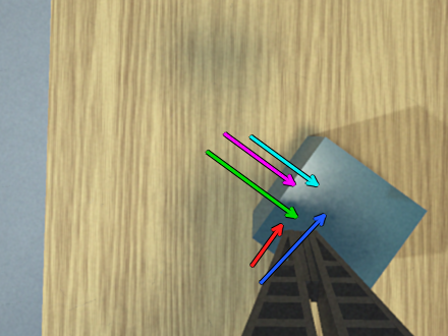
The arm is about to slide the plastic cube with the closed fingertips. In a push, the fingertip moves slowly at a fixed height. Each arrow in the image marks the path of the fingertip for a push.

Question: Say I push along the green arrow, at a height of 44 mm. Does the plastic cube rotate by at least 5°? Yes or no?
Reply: Yes
